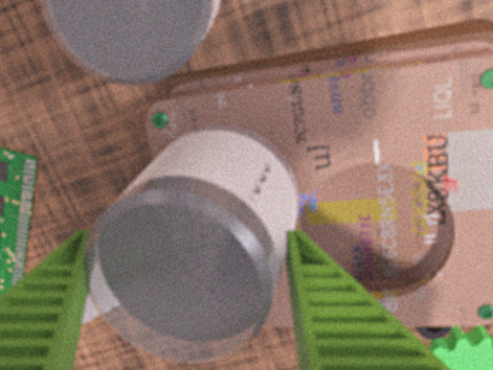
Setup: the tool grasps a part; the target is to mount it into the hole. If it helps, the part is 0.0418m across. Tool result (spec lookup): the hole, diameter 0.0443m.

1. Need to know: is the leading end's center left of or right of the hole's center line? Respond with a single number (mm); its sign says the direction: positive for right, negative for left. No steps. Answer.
-43.5
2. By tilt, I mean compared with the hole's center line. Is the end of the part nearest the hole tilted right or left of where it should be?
left
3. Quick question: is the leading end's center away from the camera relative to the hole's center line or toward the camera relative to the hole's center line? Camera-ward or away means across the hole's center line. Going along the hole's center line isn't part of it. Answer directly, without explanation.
toward
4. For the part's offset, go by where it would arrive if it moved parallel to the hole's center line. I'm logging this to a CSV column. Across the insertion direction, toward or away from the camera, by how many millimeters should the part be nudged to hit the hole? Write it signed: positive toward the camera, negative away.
-2.8
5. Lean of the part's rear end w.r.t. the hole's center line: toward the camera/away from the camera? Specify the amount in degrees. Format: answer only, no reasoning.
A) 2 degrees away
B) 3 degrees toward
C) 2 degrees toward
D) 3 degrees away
C
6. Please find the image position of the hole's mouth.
(373, 235)
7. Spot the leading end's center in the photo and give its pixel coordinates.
(225, 196)
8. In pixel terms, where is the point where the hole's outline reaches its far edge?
(348, 294)
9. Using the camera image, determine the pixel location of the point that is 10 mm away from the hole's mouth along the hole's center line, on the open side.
(372, 250)
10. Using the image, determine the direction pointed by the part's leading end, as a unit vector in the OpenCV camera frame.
[0.23, -0.47, 0.85]
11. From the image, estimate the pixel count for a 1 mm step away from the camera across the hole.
3.1
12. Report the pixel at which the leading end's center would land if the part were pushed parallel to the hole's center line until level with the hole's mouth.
(235, 180)
